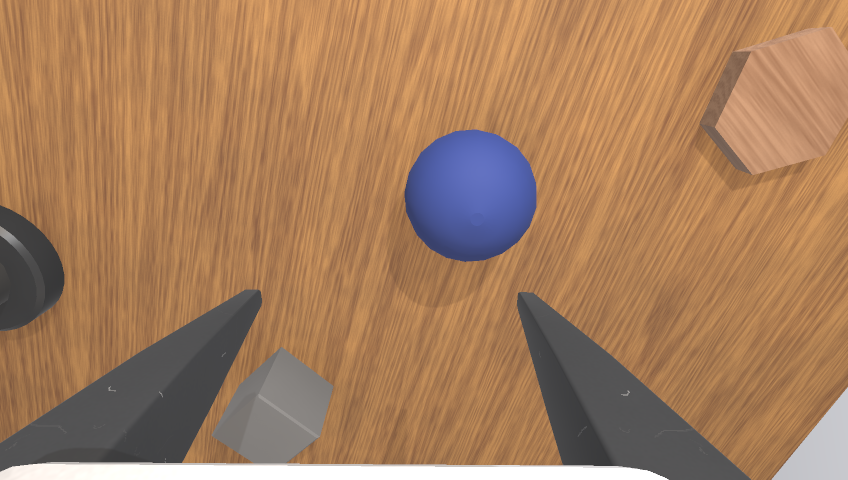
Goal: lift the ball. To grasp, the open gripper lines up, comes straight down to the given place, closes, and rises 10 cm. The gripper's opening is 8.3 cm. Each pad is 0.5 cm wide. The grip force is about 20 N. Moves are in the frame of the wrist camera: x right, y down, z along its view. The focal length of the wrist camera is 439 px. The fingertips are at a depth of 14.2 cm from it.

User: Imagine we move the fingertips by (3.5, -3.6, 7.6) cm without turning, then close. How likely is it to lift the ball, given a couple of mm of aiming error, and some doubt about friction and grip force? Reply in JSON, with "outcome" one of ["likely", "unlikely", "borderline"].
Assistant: {"outcome": "unlikely"}

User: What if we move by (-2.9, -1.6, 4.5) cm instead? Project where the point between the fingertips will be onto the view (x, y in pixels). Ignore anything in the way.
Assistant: (329, 245)

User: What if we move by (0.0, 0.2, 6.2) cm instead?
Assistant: (400, 284)

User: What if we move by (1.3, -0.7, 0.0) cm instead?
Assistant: (429, 276)

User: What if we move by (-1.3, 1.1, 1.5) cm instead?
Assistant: (355, 323)
